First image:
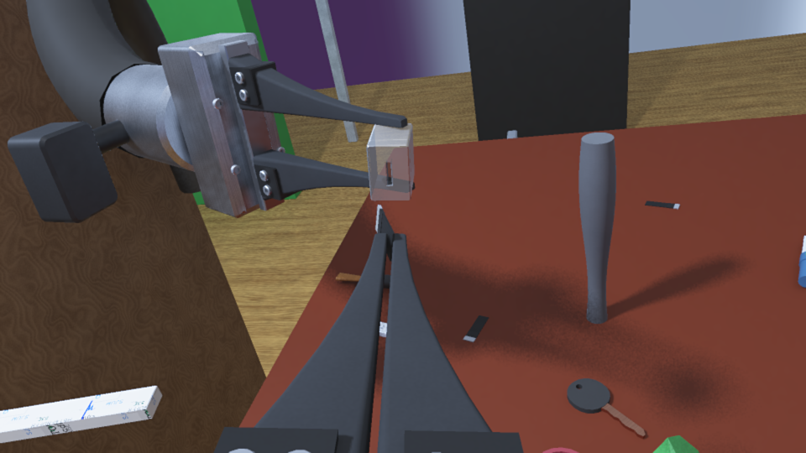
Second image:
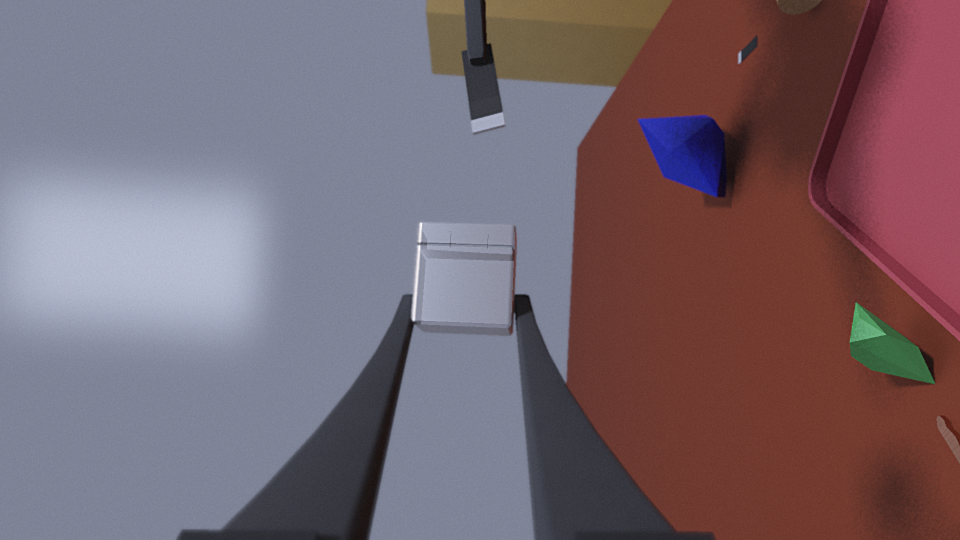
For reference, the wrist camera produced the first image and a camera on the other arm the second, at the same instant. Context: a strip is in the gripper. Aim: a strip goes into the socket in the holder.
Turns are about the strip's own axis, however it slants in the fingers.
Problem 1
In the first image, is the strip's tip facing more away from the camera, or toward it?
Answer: away
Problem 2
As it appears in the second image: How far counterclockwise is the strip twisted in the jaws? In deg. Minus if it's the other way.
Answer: 5
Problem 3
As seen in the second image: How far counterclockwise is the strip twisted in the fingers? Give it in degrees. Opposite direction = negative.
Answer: 5
